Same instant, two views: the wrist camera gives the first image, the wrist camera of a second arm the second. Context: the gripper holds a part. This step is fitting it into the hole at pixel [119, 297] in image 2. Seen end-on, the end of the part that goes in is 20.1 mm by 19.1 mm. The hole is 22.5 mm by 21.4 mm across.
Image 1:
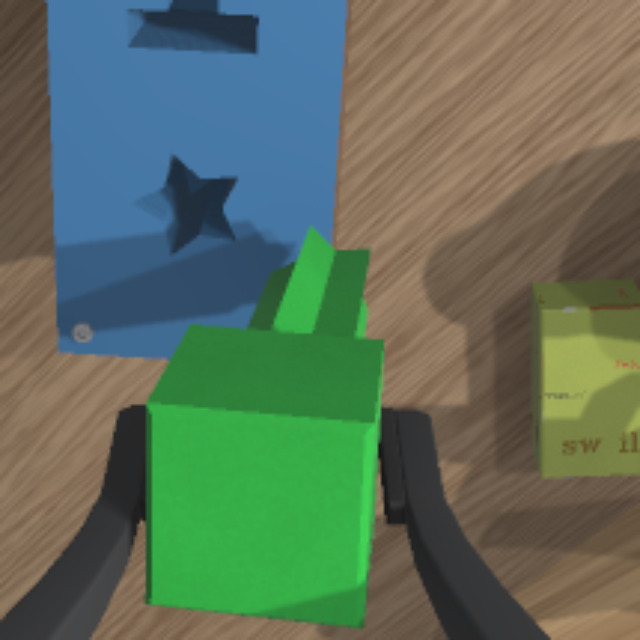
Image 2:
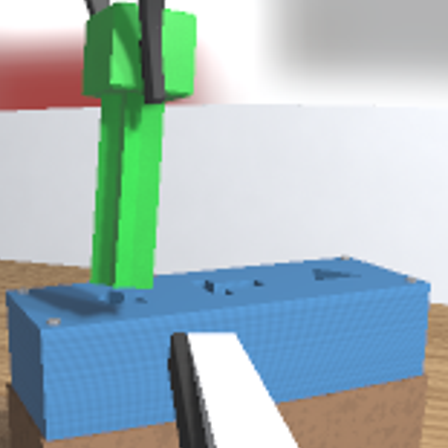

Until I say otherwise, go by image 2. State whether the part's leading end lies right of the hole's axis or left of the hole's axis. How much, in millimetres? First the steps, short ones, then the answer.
Tip at (123, 285), hole at (119, 297)
Gap along the axis ≈ 11.0 mm
Pushed straight in, it lands at (124, 319)
Its miss has a component of 4.5 px right
Scale that way ≈ 2.98 px/mm
Offset = 4.5 / 2.98 = 1.5 mm
Answer: Right, 1.5 mm
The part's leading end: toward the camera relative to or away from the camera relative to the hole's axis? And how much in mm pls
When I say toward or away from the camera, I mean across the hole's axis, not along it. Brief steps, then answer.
Image 2: tip at (123, 285), hole at (119, 297)
Image 1: tip at (325, 276), hole at (189, 206)
Let g be the gap along the axis, d the offset away from image 2's camera, and s the offset to the right in image 2
s ≈ 1.5 mm
In image 2 it looks 3.7 mm out along the axis: 0.97 g + 0.24 d = 3.7
In image 1 it looks 28.8 mm across the axis (right is positive): -1.0 d + 0.07 s = 28.8
Solving: g = 10.9 mm, d = -28.7 mm
Answer: Toward, 28.7 mm
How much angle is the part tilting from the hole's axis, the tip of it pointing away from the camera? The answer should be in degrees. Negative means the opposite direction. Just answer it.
-7
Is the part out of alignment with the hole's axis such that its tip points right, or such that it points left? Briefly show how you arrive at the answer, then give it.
Tip at (123, 285)
50 mm back along its center line: (133, 126)
If it were straight, that would be at (118, 125)
The difference has a component of 15.5 px right
At about 3.25 px/mm, that's 15.5 / 3.25 = 4.8 mm
Its back end leans asin(4.8 / 50) = 6° that way, so its tip points left
Answer: Left
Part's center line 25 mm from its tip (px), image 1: (311, 325)
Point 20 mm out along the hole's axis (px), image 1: (175, 251)
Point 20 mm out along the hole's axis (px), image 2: (117, 241)
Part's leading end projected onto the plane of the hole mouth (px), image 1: (326, 251)
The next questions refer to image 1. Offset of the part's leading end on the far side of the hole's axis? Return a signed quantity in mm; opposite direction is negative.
4.8
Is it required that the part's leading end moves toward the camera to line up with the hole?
Yes
